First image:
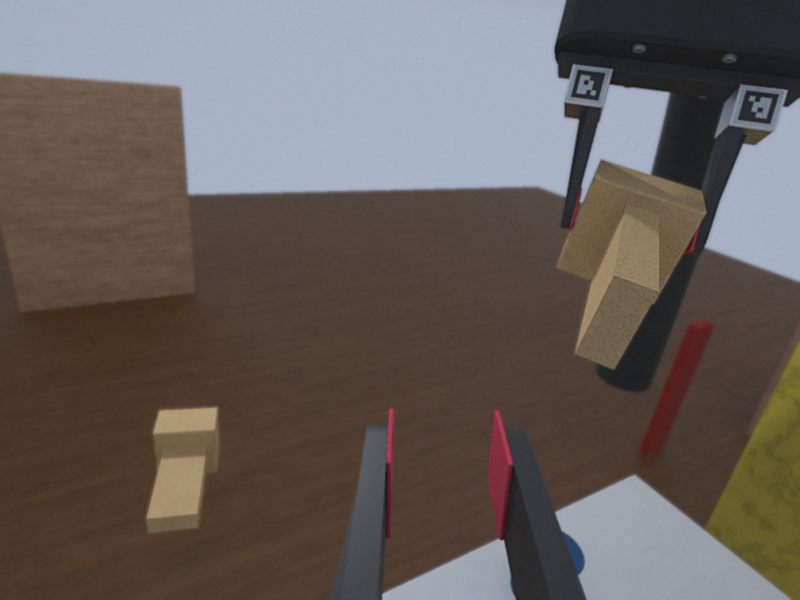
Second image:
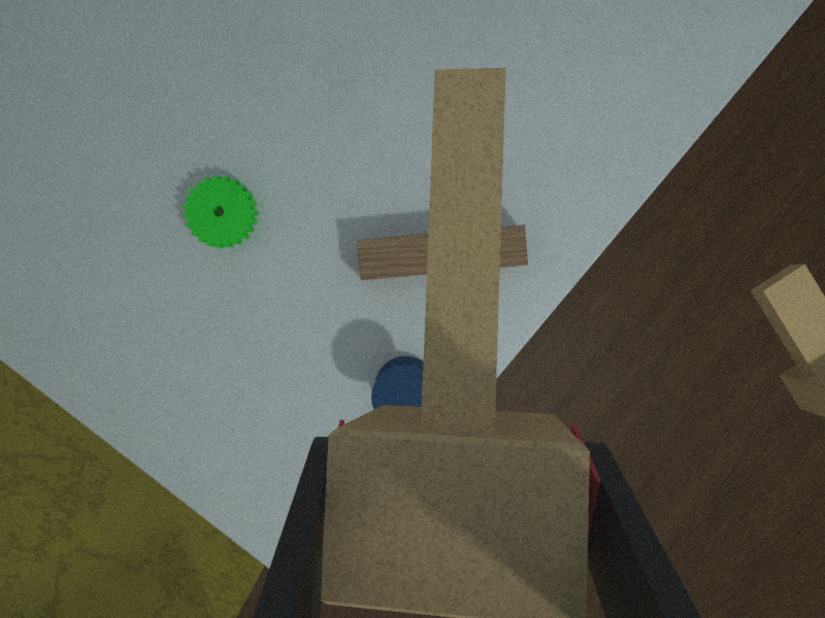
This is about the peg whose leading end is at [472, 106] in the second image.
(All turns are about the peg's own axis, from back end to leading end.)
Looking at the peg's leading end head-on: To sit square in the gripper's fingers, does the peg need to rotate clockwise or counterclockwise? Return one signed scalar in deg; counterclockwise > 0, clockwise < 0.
8
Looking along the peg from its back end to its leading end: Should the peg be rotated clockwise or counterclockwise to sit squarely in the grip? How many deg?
Clockwise, 8°
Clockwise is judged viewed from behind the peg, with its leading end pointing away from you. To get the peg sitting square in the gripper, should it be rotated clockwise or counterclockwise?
Clockwise
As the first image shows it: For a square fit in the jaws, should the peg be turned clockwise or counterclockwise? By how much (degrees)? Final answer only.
Counterclockwise, 8°
